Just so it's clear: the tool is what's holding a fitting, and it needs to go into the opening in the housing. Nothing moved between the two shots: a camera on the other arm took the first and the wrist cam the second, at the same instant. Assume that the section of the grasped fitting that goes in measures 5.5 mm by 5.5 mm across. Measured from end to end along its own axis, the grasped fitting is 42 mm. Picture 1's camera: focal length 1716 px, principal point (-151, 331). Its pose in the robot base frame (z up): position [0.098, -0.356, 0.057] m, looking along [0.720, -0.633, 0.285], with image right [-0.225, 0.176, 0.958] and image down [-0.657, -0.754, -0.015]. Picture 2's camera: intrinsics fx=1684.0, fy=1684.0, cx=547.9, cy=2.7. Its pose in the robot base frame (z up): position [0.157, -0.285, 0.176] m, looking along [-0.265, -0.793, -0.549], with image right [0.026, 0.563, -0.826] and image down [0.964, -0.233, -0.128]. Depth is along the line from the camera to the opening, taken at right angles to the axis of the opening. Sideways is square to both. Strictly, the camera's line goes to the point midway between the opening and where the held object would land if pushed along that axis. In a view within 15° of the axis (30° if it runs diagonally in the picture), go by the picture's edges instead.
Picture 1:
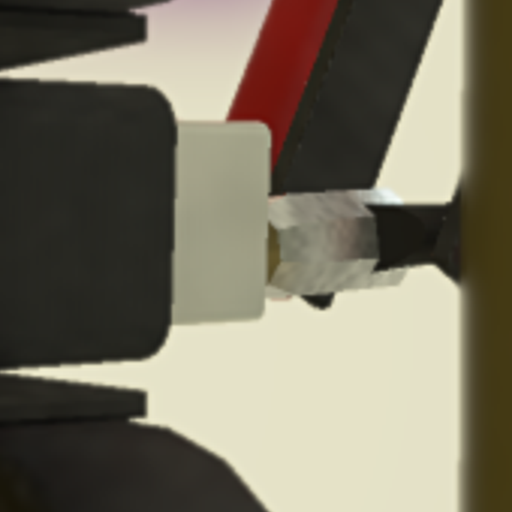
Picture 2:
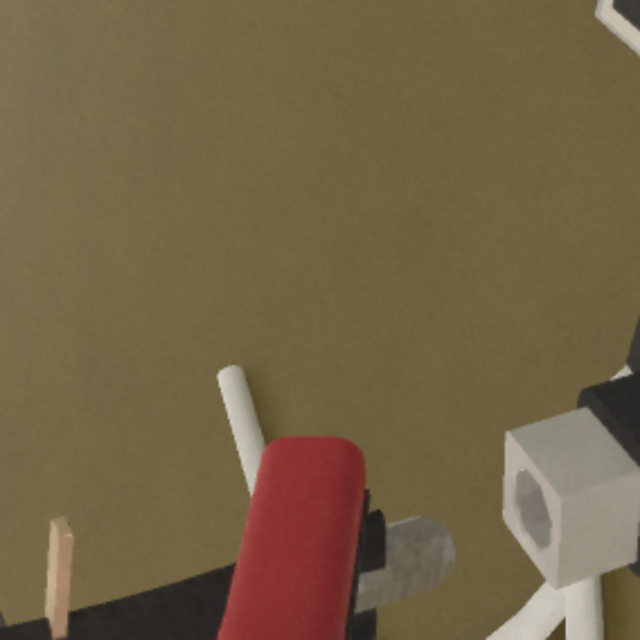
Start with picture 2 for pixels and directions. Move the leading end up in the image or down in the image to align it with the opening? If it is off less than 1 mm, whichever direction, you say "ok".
ok
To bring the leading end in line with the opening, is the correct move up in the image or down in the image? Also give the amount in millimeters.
up, 0.5 mm
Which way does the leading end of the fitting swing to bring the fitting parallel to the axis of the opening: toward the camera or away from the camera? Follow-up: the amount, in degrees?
toward, 6 degrees
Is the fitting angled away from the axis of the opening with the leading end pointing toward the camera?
no
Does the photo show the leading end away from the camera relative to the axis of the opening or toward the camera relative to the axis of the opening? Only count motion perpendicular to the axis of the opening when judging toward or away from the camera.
away
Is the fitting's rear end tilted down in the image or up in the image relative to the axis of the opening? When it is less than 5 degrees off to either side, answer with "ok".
ok
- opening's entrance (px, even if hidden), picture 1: (194, 220)
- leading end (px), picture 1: (253, 249)
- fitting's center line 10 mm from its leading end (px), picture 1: (387, 238)
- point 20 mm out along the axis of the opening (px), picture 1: (445, 217)
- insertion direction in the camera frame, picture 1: [-0.82, 0.04, -0.57]
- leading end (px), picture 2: (443, 546)
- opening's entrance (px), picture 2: (530, 509)
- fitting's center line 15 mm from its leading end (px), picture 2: (268, 599)
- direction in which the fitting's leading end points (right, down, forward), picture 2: [0.85, -0.10, 0.52]
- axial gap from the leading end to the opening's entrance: 7.0 mm
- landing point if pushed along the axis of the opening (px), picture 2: (520, 520)
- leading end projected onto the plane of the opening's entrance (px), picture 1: (159, 251)
